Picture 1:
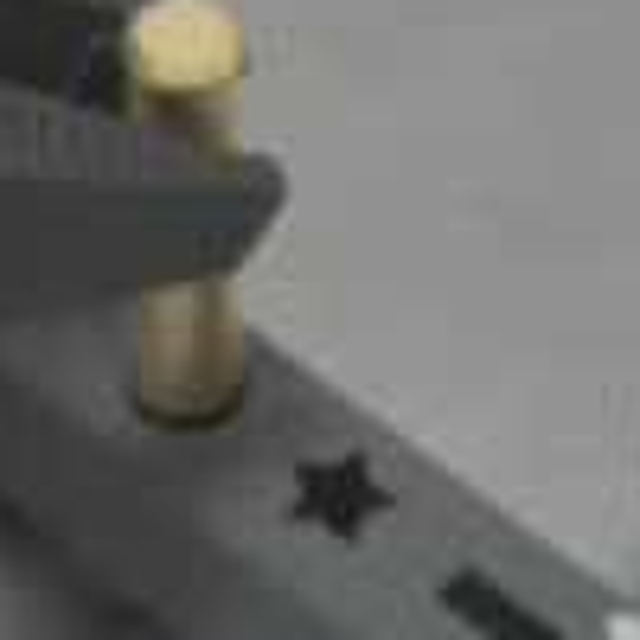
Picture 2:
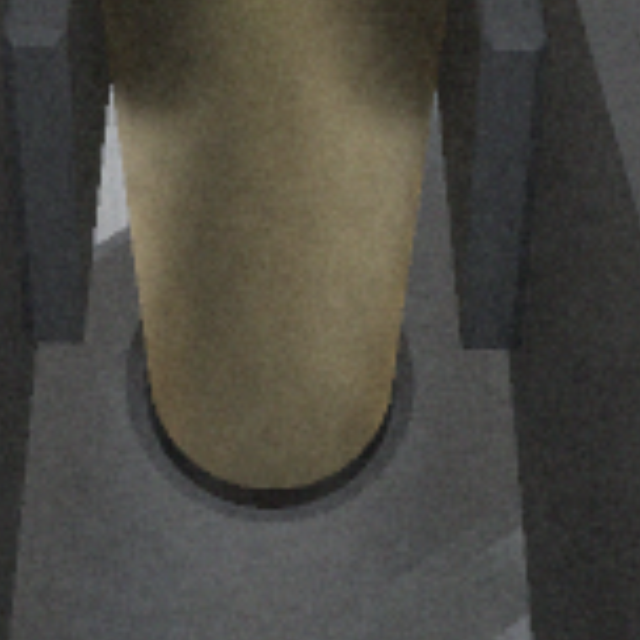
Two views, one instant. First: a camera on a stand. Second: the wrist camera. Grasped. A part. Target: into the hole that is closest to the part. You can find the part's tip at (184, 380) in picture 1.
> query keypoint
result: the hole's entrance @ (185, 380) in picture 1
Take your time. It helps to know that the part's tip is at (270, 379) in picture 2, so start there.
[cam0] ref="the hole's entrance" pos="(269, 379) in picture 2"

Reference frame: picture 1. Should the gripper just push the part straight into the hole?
Yes. It's lined up and straight, so guide it straight in.

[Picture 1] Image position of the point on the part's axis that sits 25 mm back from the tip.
(183, 273)

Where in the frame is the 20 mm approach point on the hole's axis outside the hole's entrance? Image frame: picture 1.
(184, 295)

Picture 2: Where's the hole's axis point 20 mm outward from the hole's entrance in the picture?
(269, 261)

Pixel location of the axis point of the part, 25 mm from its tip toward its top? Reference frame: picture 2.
(271, 228)

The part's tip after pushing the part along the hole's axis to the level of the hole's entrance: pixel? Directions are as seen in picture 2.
(270, 380)

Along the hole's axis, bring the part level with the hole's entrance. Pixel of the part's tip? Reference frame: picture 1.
(184, 380)
